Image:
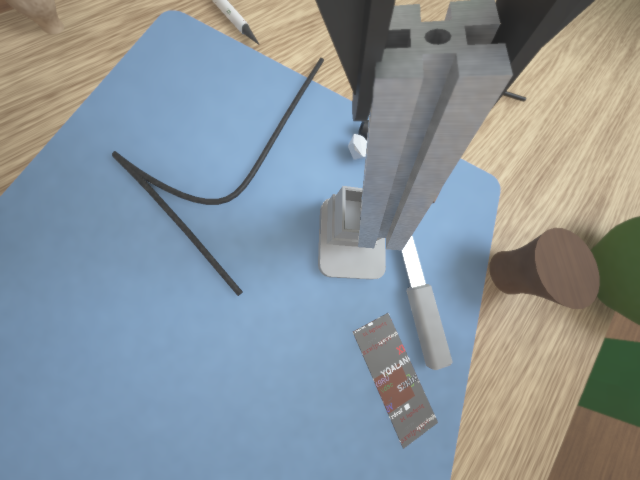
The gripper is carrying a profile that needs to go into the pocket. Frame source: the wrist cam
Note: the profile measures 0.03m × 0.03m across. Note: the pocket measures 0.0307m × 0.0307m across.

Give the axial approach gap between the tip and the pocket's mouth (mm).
9 mm
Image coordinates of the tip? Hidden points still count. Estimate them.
[380, 229]
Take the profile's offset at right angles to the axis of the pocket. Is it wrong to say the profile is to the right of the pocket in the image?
No
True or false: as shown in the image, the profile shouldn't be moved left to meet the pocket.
False
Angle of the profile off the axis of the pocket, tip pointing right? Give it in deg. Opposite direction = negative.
+19
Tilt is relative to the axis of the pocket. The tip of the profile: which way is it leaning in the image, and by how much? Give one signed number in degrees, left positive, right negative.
-19°
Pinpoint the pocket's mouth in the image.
[365, 210]
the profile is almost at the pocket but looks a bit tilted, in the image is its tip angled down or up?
its tip is angled down.
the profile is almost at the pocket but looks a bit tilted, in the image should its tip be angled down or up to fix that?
its tip should be angled up.
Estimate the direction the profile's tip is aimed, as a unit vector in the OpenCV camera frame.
[0.11, 0.37, 0.92]
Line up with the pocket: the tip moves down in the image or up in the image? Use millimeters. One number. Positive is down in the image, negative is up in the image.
-16
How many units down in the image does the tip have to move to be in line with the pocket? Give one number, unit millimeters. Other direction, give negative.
-16
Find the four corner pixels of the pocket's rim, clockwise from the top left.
[345, 189], [383, 194], [384, 231], [345, 228]
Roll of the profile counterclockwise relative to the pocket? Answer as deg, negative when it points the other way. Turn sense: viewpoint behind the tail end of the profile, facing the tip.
-6
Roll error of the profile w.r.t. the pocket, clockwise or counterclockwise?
clockwise
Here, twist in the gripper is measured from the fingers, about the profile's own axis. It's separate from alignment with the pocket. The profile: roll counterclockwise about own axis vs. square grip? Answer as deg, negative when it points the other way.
-7
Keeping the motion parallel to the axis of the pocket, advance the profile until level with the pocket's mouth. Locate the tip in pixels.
[375, 232]
